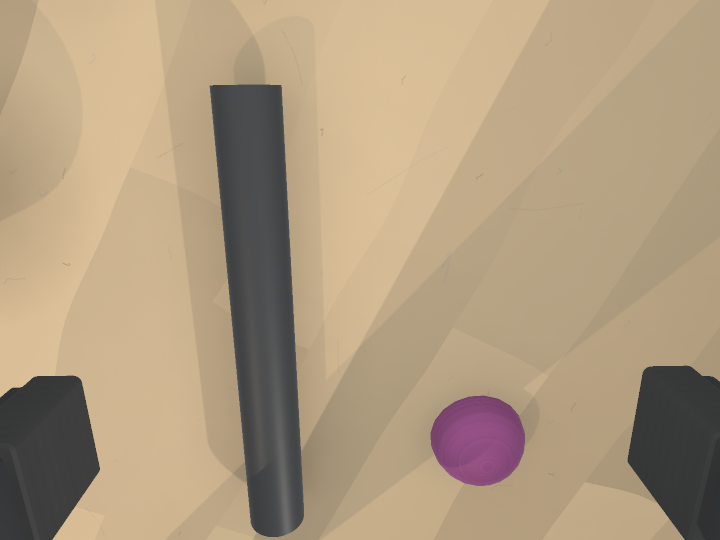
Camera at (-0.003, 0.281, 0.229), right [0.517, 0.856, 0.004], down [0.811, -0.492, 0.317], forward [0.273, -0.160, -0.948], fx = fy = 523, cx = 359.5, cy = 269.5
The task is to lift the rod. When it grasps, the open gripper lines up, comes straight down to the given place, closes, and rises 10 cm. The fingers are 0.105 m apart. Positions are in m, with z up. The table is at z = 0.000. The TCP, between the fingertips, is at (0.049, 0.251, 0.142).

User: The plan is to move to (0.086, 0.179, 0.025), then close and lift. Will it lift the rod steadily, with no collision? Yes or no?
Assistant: No

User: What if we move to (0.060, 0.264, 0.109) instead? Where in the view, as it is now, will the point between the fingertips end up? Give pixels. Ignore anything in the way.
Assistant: (428, 355)
